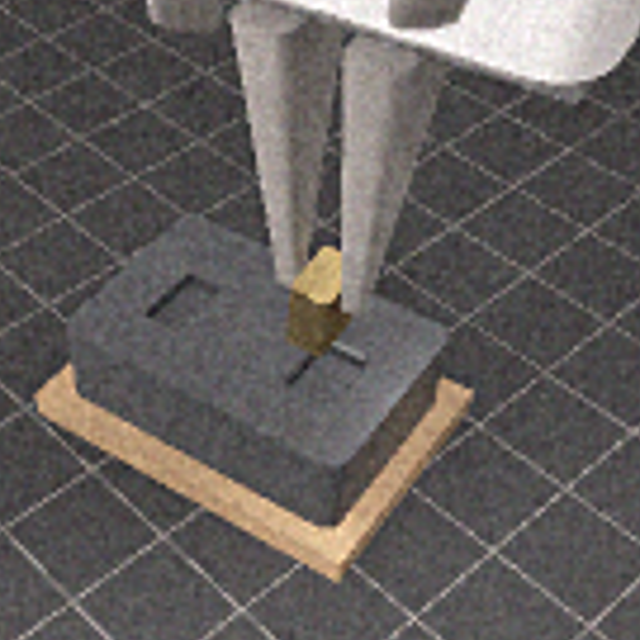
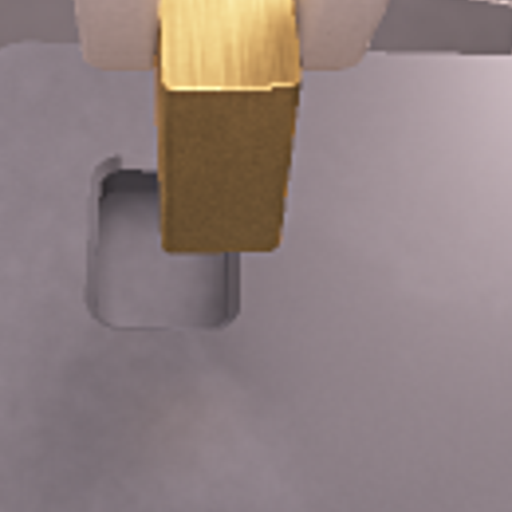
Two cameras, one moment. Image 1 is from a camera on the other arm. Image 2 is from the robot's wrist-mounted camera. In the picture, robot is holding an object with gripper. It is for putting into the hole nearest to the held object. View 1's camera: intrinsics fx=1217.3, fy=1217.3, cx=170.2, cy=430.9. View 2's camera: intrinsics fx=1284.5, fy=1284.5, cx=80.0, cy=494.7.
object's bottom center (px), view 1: (319, 328)
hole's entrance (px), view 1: (326, 371)
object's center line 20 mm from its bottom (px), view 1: (326, 279)
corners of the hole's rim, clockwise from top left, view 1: (324, 338), (369, 359), (329, 406), (284, 383)
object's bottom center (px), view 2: (216, 181)
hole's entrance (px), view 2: (163, 240)
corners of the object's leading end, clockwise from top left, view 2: (156, 116), (268, 112), (281, 251), (161, 255)
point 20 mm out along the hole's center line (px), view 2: (175, 116)
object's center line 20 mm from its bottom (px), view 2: (225, 26)
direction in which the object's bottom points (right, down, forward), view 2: [0.05, 0.48, 0.88]
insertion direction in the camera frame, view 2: [0.00, 0.44, 0.90]
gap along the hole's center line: 12.8 mm
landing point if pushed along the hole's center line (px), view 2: (205, 256)
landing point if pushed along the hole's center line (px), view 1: (316, 360)
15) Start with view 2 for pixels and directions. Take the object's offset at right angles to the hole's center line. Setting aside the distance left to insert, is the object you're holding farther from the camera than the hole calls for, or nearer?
Nearer
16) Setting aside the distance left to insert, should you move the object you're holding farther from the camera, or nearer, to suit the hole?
Farther
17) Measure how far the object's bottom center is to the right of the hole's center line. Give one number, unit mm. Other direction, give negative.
4.9
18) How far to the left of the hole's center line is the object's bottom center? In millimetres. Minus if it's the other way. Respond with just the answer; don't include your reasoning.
-4.9
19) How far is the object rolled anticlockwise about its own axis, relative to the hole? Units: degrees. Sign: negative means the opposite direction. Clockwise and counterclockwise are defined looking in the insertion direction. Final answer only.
2
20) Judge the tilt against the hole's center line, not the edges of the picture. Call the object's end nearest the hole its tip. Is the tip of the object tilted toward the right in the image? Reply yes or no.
yes
